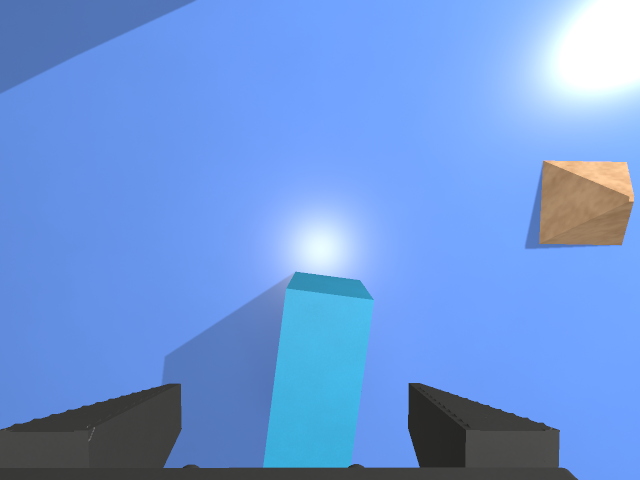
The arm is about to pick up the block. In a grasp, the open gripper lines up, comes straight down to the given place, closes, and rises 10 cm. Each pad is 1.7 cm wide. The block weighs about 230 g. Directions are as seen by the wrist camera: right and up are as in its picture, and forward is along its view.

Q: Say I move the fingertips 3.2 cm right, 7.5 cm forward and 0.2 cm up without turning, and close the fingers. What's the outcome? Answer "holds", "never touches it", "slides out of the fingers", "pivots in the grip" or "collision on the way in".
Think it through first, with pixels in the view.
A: Open fingertips: (288, 340) and (429, 340)
Their height above the table: 2.9 cm
Way in: a finger hits the block at (275, 374).
Answer: collision on the way in
